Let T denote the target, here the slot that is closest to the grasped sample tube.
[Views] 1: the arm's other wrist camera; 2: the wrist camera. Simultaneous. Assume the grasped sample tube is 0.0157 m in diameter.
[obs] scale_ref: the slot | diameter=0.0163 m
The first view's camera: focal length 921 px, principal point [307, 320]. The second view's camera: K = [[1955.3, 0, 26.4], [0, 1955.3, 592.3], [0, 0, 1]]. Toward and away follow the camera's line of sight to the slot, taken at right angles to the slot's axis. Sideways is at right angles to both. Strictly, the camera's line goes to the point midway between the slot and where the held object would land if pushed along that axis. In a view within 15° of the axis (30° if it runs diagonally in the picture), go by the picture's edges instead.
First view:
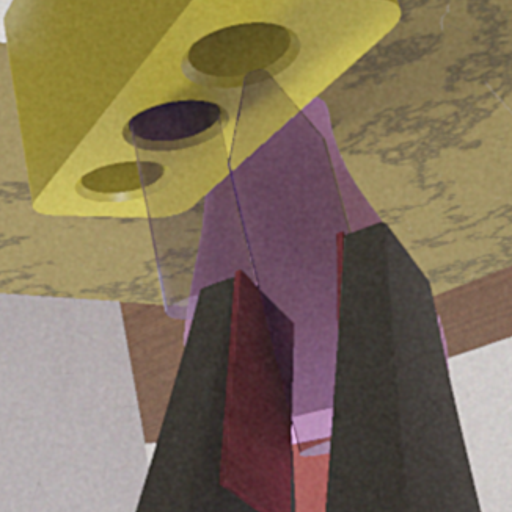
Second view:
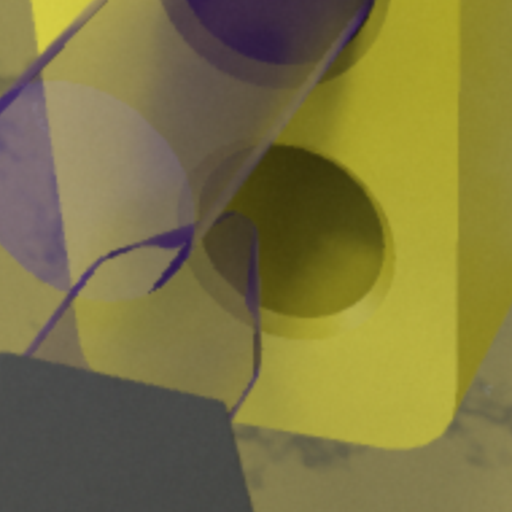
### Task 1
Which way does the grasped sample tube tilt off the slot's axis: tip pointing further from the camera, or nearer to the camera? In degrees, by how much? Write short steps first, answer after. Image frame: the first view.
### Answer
If it were straight, the grasped sample tube would be seen about 62° from end-on
It's seen about 60° from end-on
Its back end leans 62 - 60 = 2° nearer to the camera, so its tip points further from the camera
So: Further, 2°

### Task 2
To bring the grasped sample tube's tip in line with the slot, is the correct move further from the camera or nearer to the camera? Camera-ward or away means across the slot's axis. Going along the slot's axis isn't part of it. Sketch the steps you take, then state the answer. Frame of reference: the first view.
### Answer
The first view: tip at [256, 76], slot at [241, 57]
The second view: tip at [235, 232], slot at [283, 242]
Let g be the gap along the axis, d the offset away from the first view's camera, and s the offset to the right in the first view
s ≈ 1.7 mm
In the first view it looks 3.3 mm out along the axis: 0.87 g + 0.49 d = 3.3
In the second view it looks -3.7 mm across the axis (right is positive): -0.93 d - 0.36 s = -3.7
Solving: g = 1.9 mm, d = 3.3 mm
So: Nearer

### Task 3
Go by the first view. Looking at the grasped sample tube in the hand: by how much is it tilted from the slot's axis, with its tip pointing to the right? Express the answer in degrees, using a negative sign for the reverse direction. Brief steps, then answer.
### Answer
Tip at [256, 76]
30 mm back along its center line: [302, 248]
If it were straight, that would be at [296, 251]
The difference has a component of 6.1 px to the right
At about 6.6 px/mm, that's 6.1 / 6.6 = 0.9 mm
Its back end leans asin(0.9 / 30) = 2° that way, so its tip points to the left
So: -2
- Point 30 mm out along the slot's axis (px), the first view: [281, 235]
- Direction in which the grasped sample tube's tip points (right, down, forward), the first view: [-0.24, -0.94, 0.25]
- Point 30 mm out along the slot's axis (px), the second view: [135, 457]
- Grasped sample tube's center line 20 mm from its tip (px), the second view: [135, 377]
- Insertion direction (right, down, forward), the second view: [0.44, -0.63, 0.64]
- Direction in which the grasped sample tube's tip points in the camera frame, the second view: [0.44, -0.66, 0.61]
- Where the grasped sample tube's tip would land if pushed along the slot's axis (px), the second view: [244, 219]
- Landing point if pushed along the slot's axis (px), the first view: [253, 65]

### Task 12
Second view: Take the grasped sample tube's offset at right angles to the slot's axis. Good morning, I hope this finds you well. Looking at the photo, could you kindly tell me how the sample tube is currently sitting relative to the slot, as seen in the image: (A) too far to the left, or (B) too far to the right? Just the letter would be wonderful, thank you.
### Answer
A

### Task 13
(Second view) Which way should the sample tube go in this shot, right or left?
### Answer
It should go right.
